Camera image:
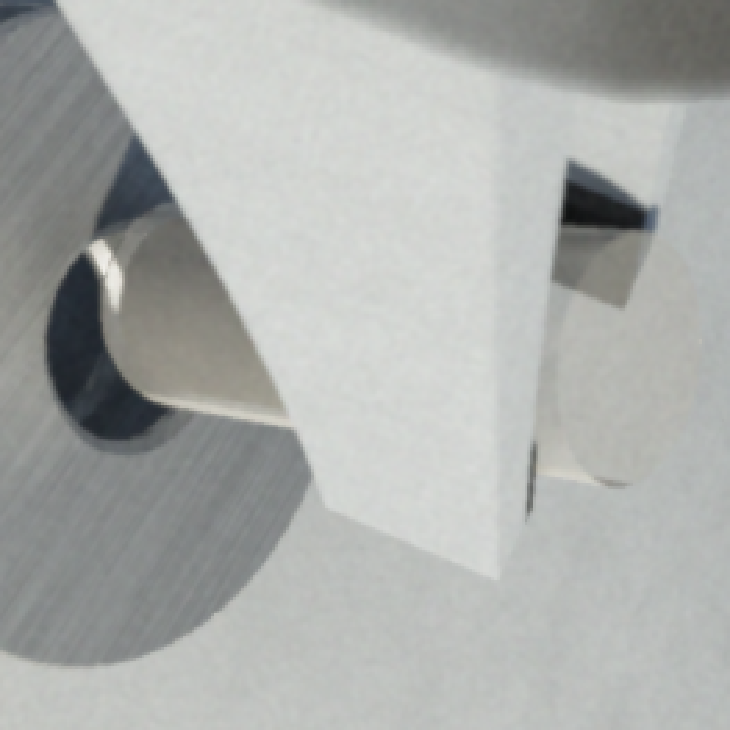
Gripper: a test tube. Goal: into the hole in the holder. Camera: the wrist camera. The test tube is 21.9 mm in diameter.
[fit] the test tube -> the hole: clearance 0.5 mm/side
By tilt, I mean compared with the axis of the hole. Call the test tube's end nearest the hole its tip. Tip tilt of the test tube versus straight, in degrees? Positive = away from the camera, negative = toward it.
+6.3°

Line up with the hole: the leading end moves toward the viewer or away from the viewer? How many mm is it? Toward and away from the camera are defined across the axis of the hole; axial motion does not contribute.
toward, 0.7 mm
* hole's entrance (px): (137, 339)
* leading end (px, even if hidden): (179, 303)
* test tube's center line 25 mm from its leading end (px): (346, 324)
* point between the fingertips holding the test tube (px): (496, 373)
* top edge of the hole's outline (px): (149, 233)
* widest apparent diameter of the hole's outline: 211 px
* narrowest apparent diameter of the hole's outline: 155 px
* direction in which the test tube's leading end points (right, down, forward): [-0.80, -0.16, 0.58]
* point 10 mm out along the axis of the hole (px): (205, 349)
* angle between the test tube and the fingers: 57.7°
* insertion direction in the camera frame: [-0.86, -0.16, 0.49]

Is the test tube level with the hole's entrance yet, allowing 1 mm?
no
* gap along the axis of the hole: 5.0 mm
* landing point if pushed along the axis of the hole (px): (146, 299)
